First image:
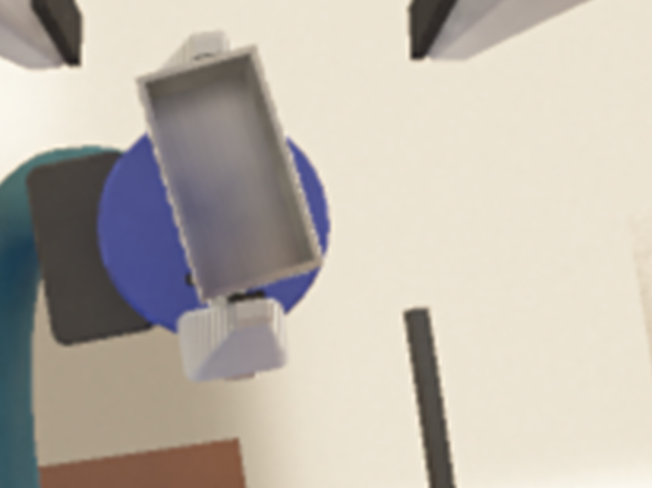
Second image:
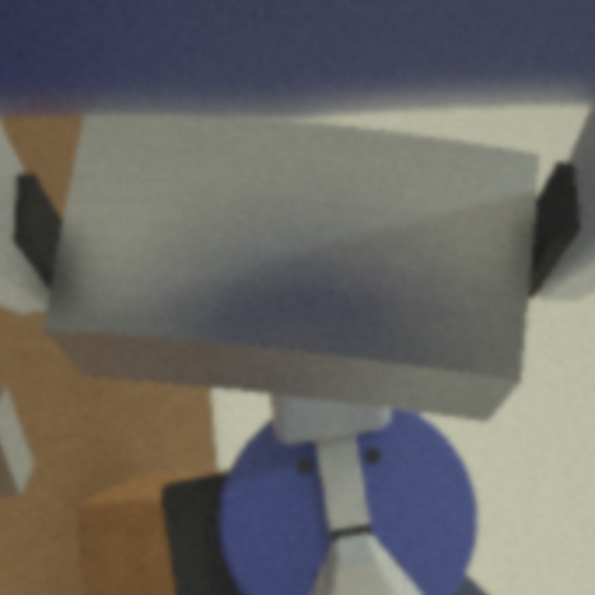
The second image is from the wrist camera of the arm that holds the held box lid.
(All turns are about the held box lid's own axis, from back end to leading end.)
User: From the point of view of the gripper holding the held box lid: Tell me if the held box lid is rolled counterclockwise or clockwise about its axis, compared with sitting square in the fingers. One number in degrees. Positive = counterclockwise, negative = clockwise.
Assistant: -8
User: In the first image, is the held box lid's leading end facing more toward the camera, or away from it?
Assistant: toward
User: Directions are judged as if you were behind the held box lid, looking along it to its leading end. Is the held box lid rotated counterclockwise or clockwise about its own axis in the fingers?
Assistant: clockwise
